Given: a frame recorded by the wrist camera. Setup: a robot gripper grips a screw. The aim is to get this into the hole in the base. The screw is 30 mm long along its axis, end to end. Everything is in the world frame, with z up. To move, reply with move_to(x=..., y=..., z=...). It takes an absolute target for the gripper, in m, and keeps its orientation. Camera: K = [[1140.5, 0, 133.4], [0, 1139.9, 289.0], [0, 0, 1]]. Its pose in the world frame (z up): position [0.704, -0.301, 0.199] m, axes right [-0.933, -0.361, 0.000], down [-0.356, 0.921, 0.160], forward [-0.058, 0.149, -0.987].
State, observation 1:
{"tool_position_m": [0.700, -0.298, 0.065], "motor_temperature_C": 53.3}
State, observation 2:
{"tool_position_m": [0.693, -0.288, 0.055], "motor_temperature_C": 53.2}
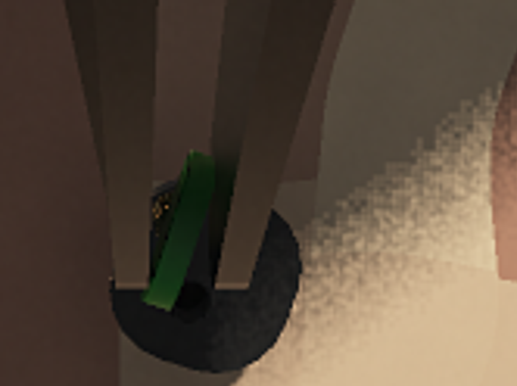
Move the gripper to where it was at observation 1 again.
move_to(x=0.700, y=-0.298, z=0.065)
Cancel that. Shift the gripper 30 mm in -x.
move_to(x=0.663, y=-0.288, z=0.055)
